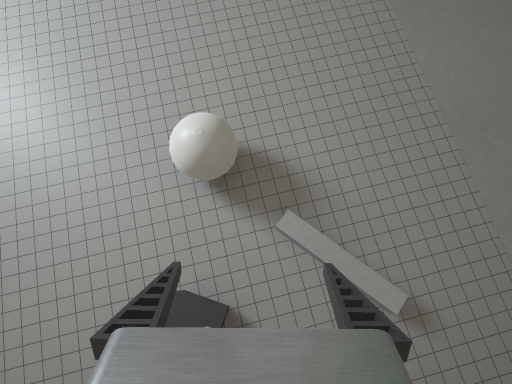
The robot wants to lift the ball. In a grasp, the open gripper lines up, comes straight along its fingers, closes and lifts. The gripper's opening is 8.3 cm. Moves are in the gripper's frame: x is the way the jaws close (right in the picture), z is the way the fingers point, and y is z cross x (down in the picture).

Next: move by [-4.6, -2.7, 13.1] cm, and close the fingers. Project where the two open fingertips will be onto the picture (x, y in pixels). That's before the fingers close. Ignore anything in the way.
[158, 154] and [248, 155]

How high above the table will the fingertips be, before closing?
6.2 cm

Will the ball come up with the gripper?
No

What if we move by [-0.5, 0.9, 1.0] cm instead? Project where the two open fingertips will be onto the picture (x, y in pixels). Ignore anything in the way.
[177, 268] and [310, 269]

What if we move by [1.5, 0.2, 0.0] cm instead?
[207, 270] and [349, 272]

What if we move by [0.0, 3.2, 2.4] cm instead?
[192, 282] and [312, 284]

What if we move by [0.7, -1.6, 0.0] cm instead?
[191, 243] and [338, 244]

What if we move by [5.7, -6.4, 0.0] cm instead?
[284, 163] and [449, 165]

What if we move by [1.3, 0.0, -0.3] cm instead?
[202, 270] and [346, 271]

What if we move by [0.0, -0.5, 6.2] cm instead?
[197, 211] and [308, 212]

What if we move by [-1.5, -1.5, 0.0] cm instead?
[153, 244] and [300, 246]
